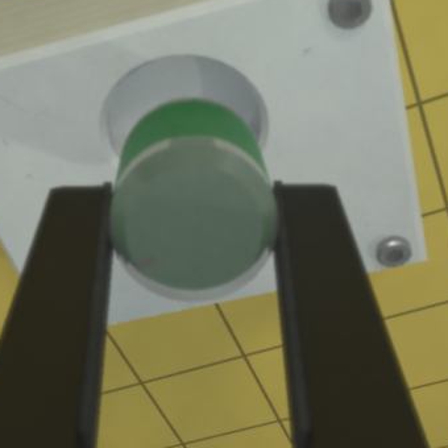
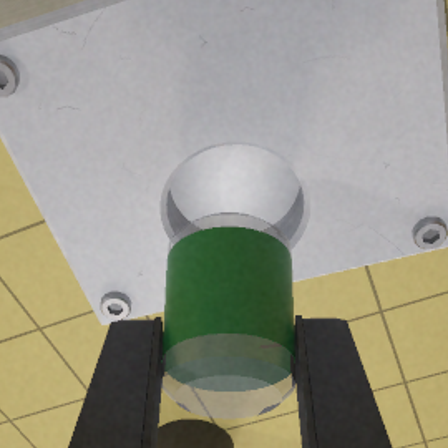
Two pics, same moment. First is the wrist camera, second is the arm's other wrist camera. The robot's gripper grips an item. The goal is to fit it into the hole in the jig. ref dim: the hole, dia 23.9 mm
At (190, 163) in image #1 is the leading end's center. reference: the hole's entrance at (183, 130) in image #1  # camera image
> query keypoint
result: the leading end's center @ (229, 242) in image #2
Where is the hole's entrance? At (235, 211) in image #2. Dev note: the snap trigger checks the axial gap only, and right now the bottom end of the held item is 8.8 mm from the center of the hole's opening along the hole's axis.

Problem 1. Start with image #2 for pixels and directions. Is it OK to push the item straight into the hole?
Not yet. Tilt the item's rear end 19° nearer to the camera, pivoting on its leading end. Then push it straight in.
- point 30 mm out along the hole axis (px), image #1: (183, 262)
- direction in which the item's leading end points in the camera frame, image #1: [0.01, -0.40, 0.92]
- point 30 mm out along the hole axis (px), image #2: (237, 327)
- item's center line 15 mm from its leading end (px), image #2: (228, 322)
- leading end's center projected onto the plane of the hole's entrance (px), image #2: (229, 212)
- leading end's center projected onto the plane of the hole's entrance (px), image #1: (190, 129)
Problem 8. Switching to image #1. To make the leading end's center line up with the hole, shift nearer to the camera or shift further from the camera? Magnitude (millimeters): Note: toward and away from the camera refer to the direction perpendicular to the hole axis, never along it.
0 mm
